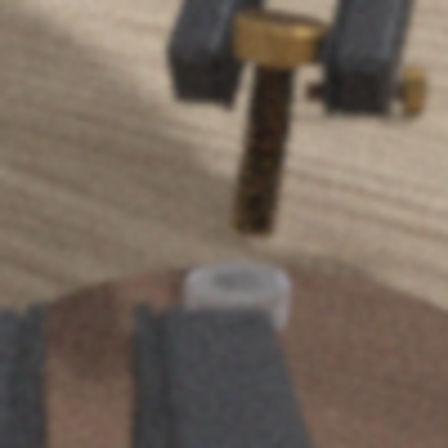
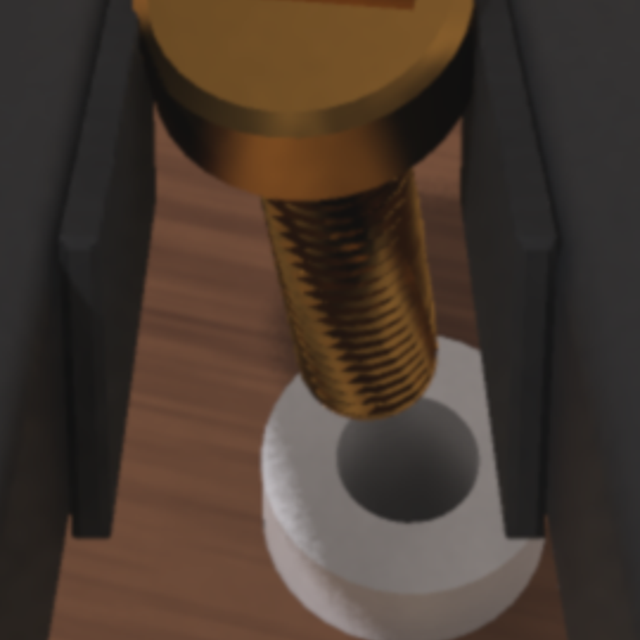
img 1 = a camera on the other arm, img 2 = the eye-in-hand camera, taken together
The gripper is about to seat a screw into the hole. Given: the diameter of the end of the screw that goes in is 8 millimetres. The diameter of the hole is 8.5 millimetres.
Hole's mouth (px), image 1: [237, 281]
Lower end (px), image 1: [251, 230]
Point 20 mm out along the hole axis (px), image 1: [239, 170]
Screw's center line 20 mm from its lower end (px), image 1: [268, 114]
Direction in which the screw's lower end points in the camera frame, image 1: [-0.09, 0.91, 0.39]
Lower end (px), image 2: [369, 359]
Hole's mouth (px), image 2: [407, 457]
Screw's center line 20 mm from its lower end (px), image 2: [334, 170]
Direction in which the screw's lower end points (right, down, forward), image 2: [0.11, 0.60, 0.80]
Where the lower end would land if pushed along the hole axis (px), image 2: [366, 446]
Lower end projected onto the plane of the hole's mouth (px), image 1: [250, 284]
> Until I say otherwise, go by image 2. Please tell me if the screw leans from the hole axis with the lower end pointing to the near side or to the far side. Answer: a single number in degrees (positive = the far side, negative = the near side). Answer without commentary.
4
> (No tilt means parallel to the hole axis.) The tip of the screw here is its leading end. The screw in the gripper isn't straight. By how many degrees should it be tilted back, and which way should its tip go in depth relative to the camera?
4°, tip toward the camera
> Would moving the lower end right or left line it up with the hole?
Right
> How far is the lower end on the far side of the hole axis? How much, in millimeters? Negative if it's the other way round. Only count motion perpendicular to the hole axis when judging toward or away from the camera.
1
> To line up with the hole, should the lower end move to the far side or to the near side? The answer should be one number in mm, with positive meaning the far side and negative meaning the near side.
-1
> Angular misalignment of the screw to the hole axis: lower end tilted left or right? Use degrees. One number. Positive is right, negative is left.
6
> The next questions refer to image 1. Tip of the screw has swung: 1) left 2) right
1
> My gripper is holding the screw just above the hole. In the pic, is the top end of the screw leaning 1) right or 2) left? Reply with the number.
1
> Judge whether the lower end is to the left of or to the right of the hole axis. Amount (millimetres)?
Right, 2 mm
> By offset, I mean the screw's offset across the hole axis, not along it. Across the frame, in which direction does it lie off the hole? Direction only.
right
